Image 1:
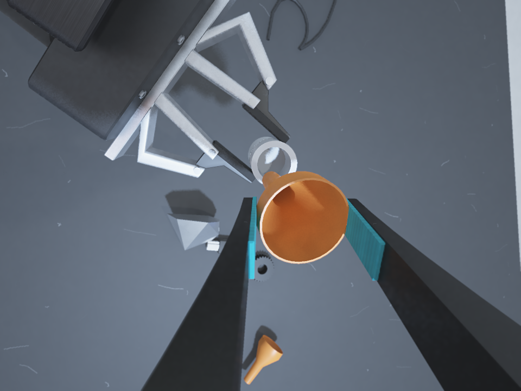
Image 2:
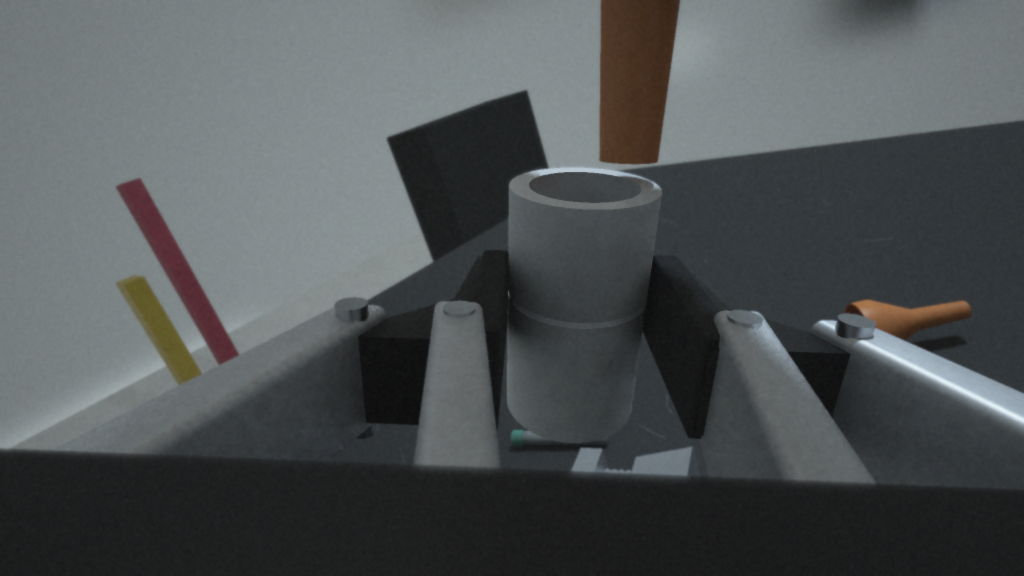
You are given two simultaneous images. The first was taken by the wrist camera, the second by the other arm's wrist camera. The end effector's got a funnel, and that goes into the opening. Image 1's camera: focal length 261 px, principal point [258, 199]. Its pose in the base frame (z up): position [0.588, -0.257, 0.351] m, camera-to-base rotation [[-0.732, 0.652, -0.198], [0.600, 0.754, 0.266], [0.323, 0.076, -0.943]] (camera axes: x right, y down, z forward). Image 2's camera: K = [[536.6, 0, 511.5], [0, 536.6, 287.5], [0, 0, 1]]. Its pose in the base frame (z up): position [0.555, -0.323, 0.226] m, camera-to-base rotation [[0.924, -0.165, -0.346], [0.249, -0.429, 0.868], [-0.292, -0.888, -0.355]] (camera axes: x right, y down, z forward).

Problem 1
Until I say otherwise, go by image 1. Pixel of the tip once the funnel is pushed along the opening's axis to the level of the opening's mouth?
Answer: [270, 178]

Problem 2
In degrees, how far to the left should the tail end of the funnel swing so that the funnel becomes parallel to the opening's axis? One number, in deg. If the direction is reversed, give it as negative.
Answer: 6

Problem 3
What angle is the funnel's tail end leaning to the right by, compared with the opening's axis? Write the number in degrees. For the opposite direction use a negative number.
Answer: 6

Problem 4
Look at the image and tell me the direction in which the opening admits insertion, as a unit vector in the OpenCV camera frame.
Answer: [-0.08, -0.28, 0.96]

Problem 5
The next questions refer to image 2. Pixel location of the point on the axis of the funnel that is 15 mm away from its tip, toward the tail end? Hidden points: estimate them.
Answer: [634, 75]

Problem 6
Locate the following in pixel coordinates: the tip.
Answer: [628, 161]

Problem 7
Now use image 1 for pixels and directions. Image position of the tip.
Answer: [270, 180]

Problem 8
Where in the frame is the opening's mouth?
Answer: [274, 164]

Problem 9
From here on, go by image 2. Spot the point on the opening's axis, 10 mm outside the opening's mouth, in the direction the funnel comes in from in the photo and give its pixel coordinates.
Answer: [588, 130]

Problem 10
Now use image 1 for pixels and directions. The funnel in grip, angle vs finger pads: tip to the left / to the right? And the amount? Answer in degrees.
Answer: 11° left

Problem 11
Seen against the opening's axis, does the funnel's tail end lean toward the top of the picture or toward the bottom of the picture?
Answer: Down

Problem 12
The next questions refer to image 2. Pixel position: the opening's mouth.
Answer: [584, 185]

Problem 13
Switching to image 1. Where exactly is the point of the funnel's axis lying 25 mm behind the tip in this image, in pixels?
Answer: [281, 193]

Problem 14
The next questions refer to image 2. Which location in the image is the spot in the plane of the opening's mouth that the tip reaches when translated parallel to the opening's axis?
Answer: [626, 181]

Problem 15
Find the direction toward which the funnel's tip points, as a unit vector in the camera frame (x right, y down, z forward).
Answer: [0.00, 0.94, 0.33]

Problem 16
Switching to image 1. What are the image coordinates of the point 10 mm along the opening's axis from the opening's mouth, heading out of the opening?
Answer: [276, 167]

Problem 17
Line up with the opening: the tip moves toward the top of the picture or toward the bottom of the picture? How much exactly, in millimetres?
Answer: 9 mm up

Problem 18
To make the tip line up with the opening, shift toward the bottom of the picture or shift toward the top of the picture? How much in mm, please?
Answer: 9 mm up

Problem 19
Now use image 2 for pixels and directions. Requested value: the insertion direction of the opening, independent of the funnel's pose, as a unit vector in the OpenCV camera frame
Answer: [-0.01, 0.90, 0.45]
